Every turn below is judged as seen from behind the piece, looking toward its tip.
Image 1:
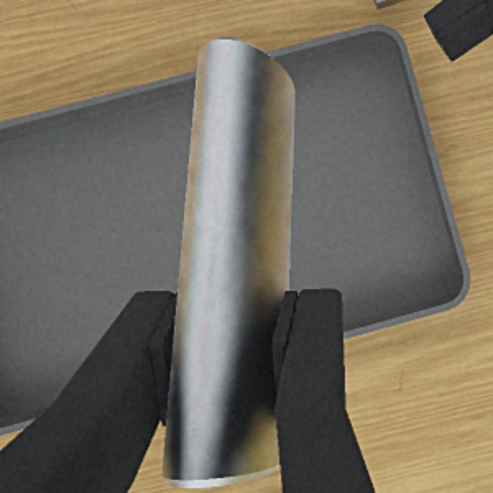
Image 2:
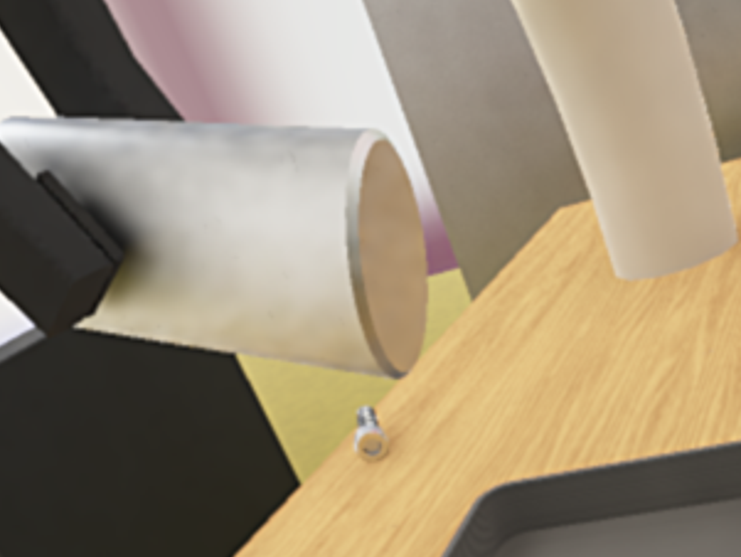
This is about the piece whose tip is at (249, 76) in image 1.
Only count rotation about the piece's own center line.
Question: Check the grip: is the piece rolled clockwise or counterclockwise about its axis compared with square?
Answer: counterclockwise
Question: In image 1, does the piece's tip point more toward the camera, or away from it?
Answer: away
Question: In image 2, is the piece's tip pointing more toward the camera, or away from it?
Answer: toward
